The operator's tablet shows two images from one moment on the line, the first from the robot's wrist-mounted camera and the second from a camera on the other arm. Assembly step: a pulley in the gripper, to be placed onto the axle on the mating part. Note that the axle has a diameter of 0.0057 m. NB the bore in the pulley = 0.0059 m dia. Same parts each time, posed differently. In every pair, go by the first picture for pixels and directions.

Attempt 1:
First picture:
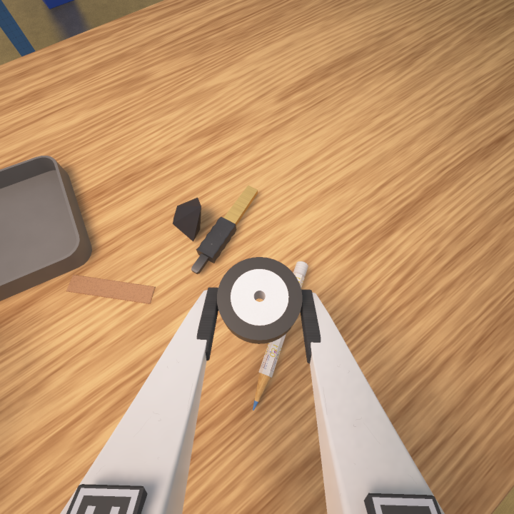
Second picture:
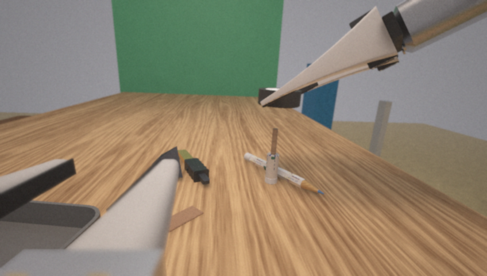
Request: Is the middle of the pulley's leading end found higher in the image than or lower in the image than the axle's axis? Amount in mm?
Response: 0.3 mm lower
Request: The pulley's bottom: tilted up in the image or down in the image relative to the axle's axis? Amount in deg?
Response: 0 deg
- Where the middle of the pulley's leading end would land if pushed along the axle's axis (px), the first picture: x=259, y=313
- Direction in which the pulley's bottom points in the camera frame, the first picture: [0.00, 0.39, 0.92]

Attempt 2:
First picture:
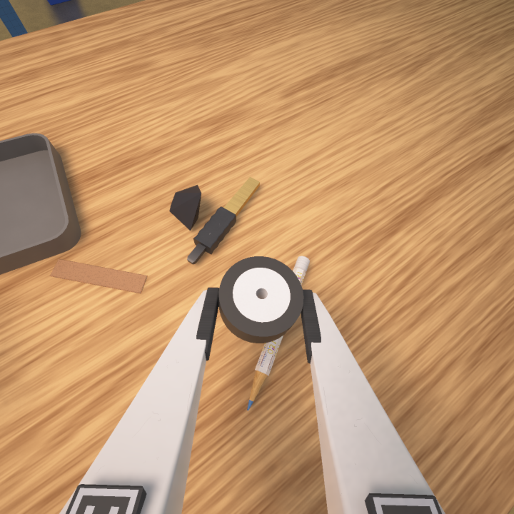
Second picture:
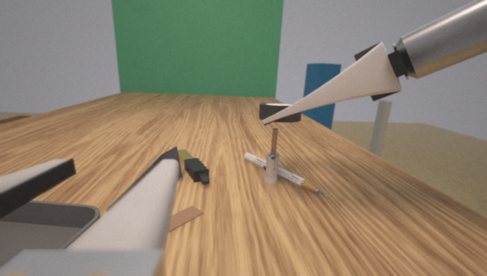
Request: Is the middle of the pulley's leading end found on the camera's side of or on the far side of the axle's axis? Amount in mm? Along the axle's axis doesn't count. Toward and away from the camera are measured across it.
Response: 3.7 mm to the camera's side
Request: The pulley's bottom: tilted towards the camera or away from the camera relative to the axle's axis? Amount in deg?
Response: 4 deg towards
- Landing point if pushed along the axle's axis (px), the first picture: x=257, y=308
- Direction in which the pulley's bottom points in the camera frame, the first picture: [-0.11, 0.47, 0.87]
